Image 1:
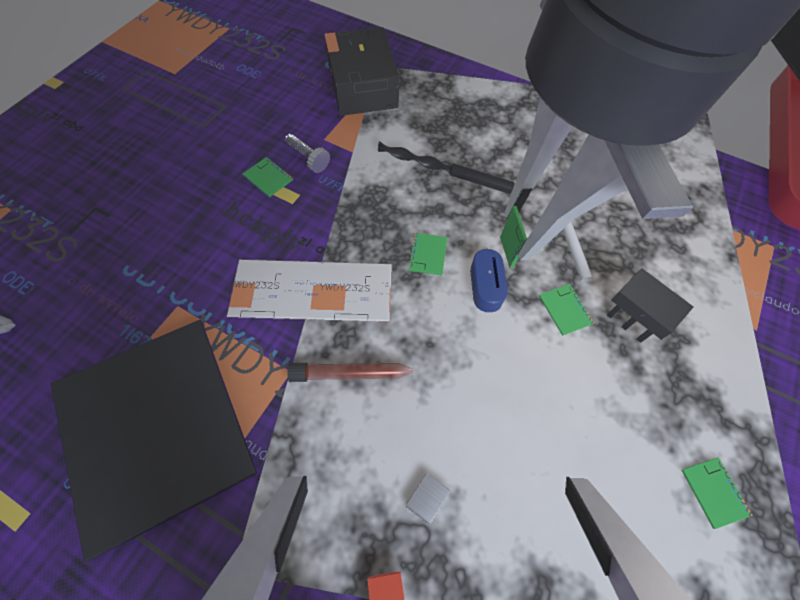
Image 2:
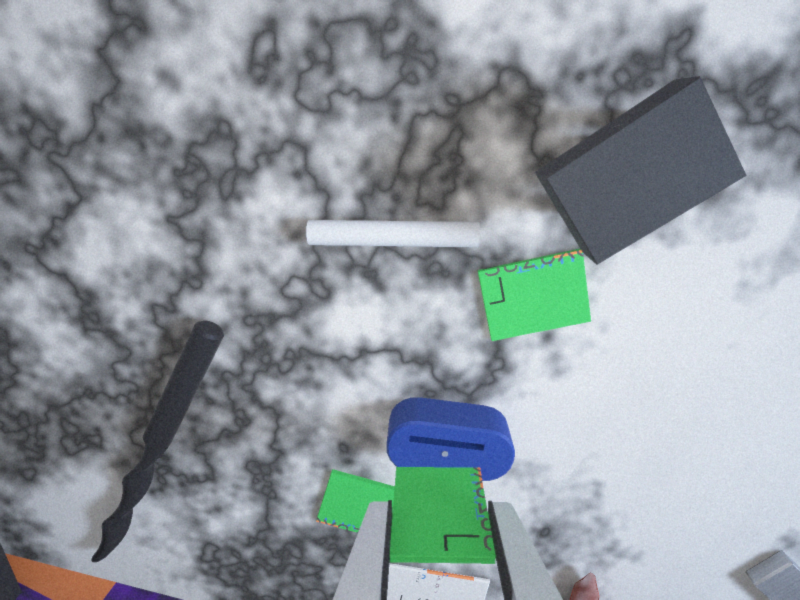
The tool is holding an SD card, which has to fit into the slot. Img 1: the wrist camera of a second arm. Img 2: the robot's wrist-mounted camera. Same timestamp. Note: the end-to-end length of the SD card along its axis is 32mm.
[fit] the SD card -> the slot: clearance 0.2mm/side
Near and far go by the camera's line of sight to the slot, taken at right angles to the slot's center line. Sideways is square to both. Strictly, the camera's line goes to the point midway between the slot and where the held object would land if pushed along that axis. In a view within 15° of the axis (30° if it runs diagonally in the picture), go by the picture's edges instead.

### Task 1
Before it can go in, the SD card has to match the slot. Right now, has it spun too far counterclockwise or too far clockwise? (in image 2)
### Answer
counterclockwise
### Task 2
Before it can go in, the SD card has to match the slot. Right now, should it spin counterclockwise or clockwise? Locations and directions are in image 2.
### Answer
clockwise
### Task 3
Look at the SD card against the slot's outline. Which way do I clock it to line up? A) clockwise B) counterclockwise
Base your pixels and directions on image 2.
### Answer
A
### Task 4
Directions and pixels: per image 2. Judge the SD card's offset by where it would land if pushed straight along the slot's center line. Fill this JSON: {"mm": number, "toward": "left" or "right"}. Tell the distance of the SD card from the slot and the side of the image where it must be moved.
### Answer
{"mm": 3.1, "toward": "right"}
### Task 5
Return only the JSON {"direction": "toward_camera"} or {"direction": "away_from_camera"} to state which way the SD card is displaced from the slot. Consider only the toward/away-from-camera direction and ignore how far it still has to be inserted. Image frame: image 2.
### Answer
{"direction": "toward_camera"}
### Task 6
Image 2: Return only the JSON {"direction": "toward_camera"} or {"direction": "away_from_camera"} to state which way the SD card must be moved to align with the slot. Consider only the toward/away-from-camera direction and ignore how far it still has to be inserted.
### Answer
{"direction": "away_from_camera"}
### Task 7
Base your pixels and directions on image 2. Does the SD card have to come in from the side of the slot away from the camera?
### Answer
No
